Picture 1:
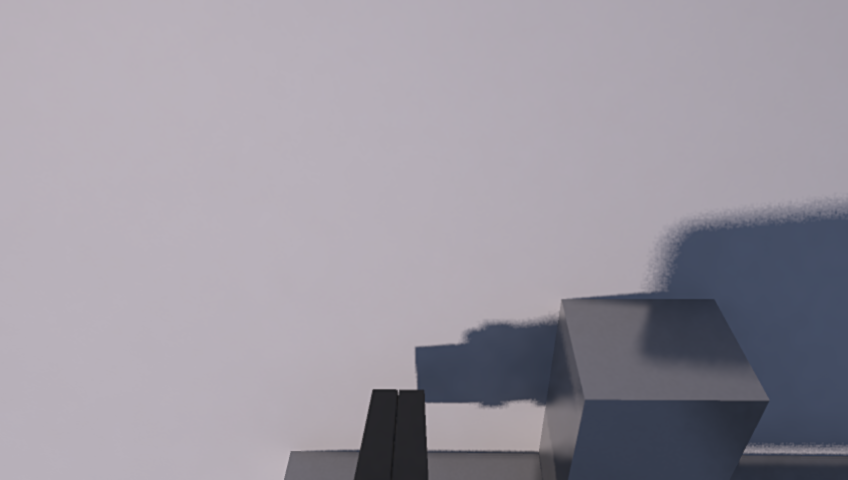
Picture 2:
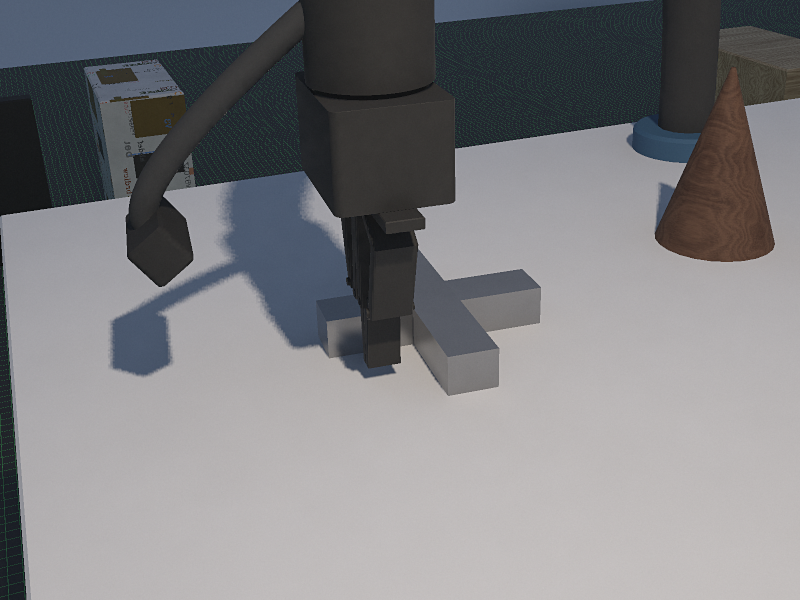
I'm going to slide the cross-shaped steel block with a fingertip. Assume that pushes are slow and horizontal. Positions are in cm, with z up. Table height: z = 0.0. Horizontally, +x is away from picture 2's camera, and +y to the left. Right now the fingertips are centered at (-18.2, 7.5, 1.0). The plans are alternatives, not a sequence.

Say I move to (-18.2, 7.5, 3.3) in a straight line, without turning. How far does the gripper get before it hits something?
All the way

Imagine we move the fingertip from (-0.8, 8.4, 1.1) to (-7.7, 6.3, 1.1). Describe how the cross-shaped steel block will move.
It slides along with almost no turn.

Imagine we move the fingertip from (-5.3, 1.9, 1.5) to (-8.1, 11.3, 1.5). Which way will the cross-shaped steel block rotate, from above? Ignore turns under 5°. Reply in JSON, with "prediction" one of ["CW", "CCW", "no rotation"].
{"prediction": "CCW"}

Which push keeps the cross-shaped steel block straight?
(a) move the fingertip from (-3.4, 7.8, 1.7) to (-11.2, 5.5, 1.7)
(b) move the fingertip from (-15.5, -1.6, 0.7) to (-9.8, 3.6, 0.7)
(a)

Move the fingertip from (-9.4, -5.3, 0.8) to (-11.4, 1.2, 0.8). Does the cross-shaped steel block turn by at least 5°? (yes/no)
no

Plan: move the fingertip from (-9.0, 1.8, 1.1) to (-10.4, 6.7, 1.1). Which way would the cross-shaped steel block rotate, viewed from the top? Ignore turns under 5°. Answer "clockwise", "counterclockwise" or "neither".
counterclockwise
